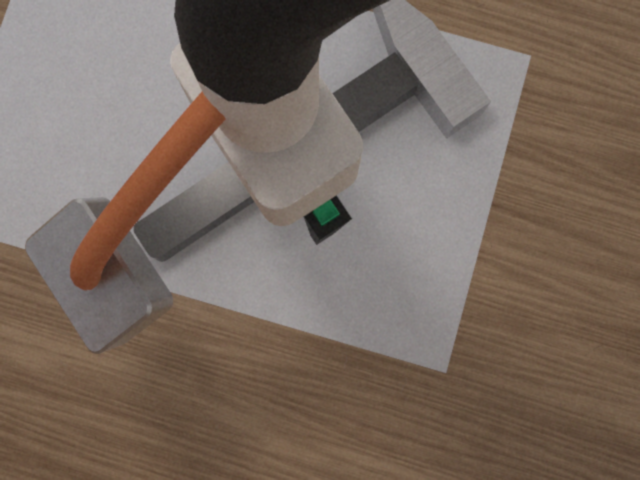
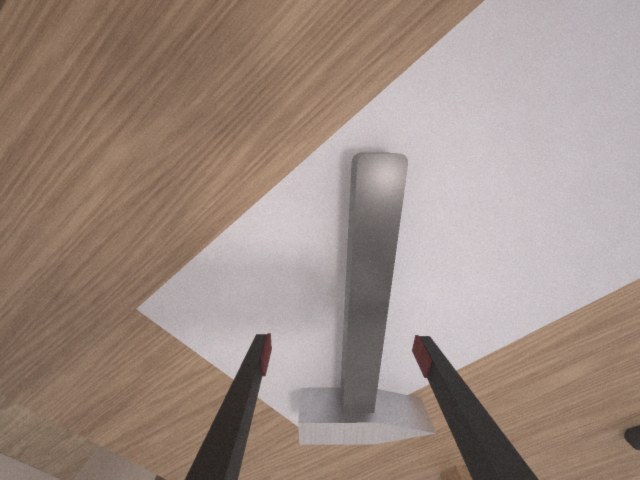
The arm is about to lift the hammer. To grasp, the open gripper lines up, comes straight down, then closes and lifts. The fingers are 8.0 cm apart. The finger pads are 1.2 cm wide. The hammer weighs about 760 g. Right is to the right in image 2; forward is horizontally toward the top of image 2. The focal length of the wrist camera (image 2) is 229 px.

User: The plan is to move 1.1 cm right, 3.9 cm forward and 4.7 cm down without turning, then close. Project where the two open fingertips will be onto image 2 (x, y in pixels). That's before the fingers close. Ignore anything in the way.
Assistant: [296, 243] and [412, 245]

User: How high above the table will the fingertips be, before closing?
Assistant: 0.7 cm

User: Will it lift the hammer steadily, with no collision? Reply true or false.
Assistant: false
